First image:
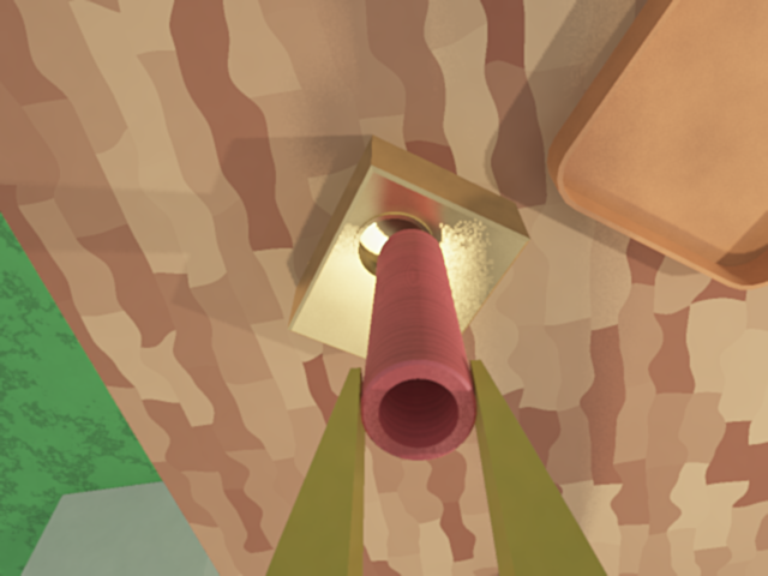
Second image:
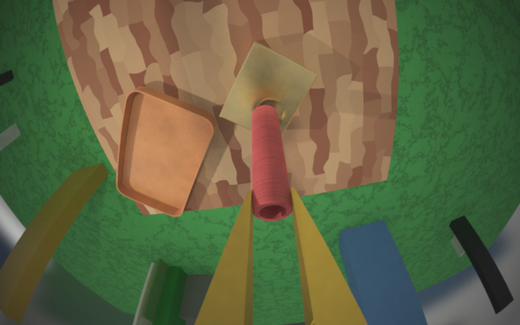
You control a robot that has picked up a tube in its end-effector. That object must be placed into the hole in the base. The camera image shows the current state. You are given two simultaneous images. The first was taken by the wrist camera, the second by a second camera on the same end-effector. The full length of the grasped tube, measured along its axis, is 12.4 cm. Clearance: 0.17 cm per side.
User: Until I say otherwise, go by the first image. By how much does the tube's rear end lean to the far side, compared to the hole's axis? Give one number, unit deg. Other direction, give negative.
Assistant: -13
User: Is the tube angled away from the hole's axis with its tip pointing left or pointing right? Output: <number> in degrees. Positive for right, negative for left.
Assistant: 1
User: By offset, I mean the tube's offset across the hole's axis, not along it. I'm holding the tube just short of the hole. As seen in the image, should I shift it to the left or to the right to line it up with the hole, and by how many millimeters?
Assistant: To the left, 7.3 mm
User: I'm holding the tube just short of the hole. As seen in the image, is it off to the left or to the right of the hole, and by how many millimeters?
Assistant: To the right, 7.3 mm
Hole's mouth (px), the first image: (394, 251)
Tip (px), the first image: (410, 261)
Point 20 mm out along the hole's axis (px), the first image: (394, 274)
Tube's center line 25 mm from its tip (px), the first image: (411, 280)
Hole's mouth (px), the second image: (270, 113)
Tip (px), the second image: (264, 116)
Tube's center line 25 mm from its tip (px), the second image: (265, 129)
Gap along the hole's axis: 8.7 mm
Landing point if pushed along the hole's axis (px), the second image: (264, 113)
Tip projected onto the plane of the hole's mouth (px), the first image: (410, 251)
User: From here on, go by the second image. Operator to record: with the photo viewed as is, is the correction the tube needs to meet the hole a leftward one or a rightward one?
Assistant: Rightward
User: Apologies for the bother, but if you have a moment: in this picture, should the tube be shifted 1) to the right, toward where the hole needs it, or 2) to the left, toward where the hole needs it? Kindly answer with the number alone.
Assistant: 1
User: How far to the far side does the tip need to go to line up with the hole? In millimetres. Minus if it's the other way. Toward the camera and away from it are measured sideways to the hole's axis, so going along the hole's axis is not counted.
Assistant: 1.2
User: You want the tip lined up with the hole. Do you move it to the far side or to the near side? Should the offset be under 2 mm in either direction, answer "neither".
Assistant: neither
